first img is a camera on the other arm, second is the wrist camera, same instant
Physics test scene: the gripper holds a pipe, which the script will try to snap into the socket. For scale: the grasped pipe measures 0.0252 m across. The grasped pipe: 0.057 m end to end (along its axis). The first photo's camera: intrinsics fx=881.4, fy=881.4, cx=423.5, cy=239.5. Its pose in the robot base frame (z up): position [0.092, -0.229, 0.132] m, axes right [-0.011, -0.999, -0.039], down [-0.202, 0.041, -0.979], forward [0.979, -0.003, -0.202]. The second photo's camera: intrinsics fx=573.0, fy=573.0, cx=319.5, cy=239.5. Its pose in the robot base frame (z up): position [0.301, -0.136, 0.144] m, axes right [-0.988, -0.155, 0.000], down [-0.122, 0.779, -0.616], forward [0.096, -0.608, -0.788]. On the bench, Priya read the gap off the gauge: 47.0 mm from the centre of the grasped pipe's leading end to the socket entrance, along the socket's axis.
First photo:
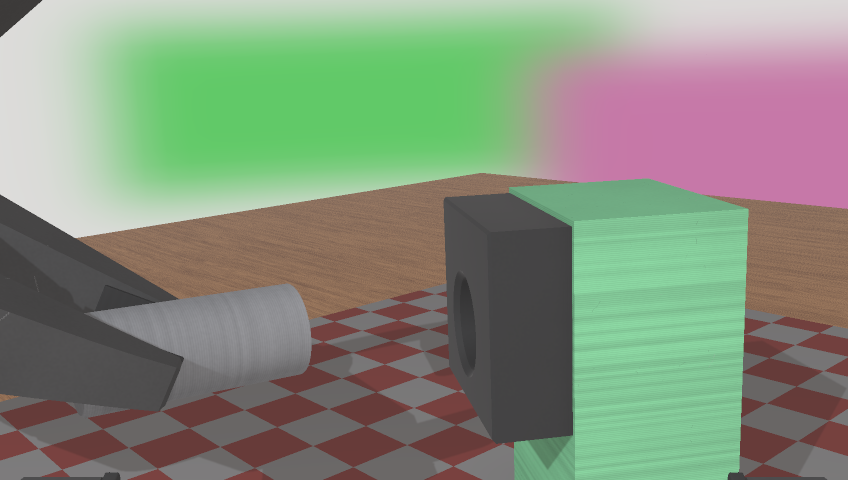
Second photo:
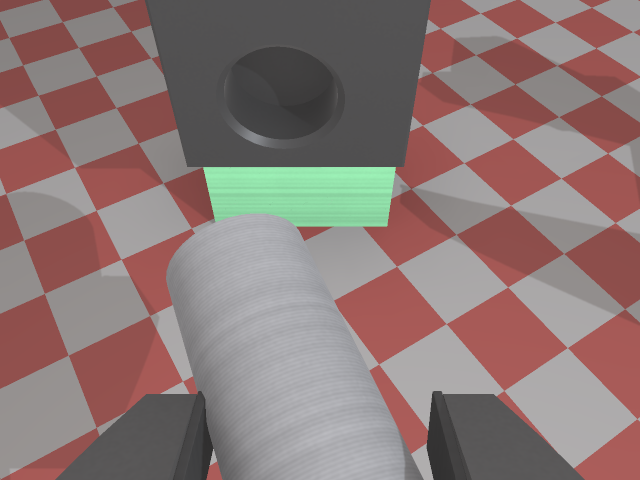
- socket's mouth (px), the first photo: (464, 323)
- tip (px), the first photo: (292, 328)
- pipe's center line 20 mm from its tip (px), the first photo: (221, 341)
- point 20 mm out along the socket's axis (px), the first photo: (392, 330)
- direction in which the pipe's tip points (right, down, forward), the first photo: [0.85, -0.11, 0.51]
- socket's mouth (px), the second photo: (280, 101)
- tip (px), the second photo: (237, 264)
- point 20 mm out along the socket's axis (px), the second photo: (276, 162)
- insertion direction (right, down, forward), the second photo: [0.00, -0.79, 0.62]
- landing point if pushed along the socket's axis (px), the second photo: (255, 97)
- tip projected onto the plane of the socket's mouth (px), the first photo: (459, 314)

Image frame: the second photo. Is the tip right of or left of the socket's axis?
left

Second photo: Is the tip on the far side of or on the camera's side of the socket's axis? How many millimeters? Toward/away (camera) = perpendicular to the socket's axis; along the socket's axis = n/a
0 mm

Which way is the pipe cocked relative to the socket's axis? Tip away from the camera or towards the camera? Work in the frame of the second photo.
away

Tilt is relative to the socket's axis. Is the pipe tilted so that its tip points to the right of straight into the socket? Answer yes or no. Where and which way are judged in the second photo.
no

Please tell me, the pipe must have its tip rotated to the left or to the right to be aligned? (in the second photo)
To the right.
